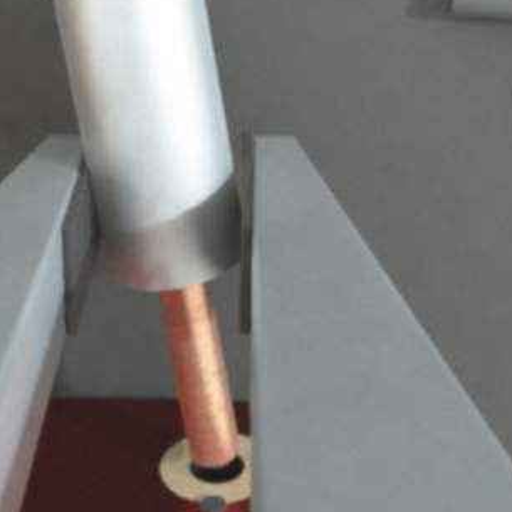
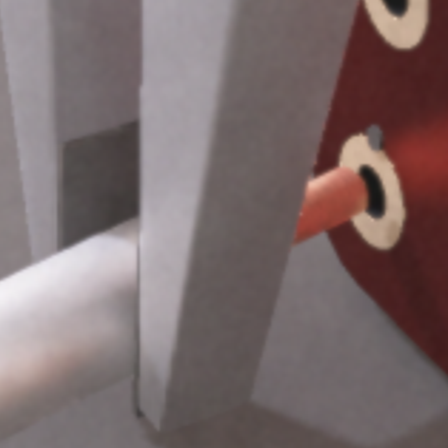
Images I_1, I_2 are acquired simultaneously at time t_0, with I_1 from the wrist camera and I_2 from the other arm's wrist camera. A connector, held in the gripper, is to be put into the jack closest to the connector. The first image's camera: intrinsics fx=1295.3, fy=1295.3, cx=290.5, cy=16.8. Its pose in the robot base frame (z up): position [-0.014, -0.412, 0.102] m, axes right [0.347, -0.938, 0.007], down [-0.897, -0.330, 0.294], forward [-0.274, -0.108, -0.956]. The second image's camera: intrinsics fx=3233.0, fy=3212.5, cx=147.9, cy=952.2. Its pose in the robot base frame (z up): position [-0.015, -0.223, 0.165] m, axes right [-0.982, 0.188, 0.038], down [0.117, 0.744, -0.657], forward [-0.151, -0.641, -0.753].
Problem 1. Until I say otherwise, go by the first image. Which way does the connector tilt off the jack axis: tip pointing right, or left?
right
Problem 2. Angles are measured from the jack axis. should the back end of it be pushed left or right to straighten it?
right
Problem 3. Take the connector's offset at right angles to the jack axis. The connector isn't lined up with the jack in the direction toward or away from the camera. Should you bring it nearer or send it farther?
Farther
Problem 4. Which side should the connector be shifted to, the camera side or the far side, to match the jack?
The far side, 1 mm.
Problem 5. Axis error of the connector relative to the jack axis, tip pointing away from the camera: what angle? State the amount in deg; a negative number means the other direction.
-1
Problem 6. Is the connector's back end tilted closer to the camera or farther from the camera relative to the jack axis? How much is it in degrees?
1° farther
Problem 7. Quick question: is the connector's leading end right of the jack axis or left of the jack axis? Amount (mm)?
0 mm
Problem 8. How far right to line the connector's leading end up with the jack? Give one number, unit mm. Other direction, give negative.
0
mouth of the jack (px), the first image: (216, 466)
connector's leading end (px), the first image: (216, 457)
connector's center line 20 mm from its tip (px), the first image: (173, 232)
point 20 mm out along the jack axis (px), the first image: (217, 244)
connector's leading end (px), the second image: (355, 187)
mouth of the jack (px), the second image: (371, 192)
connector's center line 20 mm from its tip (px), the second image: (161, 282)
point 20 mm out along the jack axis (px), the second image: (154, 262)
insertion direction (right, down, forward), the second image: [0.86, -0.36, 0.35]
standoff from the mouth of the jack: 2 mm
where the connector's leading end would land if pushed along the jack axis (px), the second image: (372, 182)
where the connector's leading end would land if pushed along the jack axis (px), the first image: (216, 474)
